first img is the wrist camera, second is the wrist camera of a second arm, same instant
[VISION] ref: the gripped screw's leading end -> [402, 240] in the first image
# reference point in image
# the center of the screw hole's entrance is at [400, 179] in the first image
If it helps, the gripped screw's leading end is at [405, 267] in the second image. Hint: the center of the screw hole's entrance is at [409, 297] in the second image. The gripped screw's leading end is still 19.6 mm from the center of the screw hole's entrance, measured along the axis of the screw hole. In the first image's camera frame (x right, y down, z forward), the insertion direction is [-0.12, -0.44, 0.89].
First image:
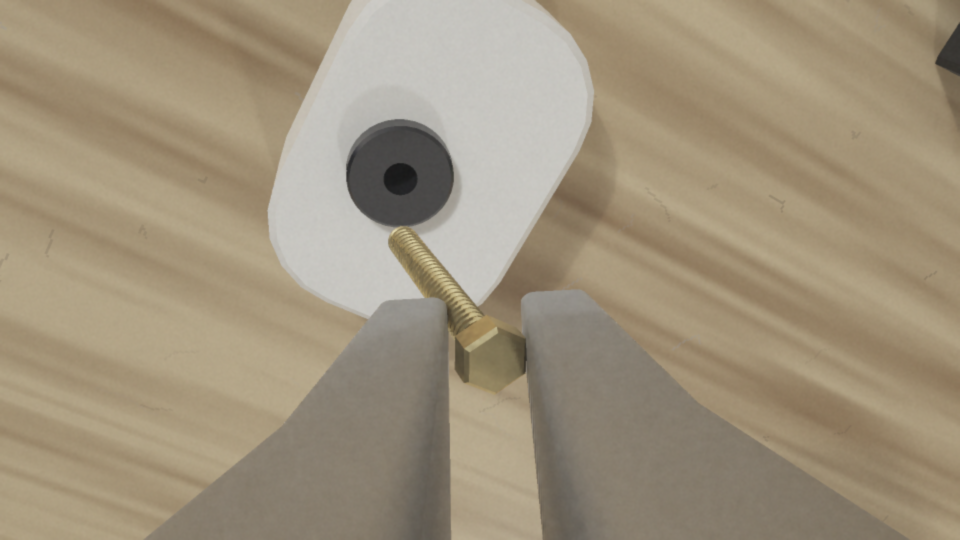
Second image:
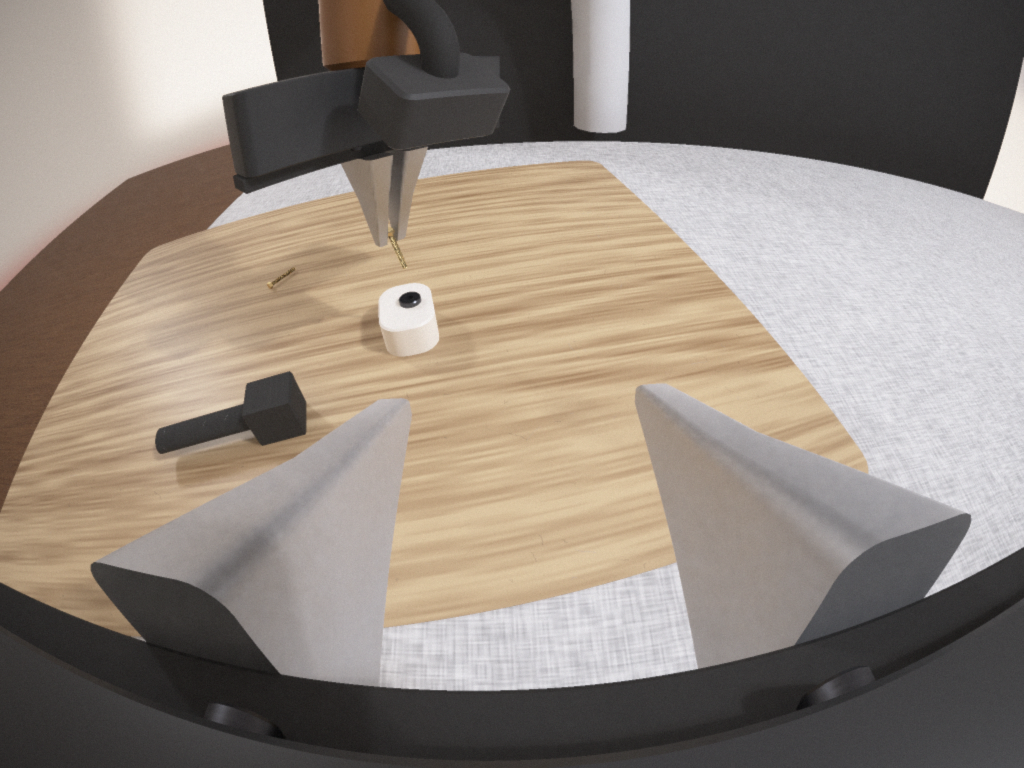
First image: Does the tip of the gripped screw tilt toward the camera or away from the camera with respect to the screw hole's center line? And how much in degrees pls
2° away
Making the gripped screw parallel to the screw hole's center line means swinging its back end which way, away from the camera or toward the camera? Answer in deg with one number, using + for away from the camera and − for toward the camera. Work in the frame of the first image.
2
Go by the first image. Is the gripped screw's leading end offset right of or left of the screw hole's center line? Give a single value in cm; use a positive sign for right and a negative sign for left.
0.0
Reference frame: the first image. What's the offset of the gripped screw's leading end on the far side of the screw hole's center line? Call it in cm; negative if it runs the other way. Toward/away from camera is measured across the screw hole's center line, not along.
-0.1
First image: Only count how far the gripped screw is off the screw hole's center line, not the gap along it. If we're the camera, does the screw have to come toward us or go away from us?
away from us
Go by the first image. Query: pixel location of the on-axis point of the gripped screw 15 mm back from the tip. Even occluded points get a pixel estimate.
[451, 303]
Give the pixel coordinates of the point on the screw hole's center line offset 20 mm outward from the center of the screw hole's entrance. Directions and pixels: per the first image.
[408, 252]
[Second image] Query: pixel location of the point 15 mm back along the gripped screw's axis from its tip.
[395, 245]
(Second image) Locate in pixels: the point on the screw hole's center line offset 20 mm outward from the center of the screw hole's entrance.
[402, 266]
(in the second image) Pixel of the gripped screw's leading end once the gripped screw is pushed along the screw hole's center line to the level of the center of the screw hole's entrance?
[411, 297]
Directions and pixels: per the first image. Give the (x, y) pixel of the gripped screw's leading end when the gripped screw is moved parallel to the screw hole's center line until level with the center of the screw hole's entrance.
[395, 170]
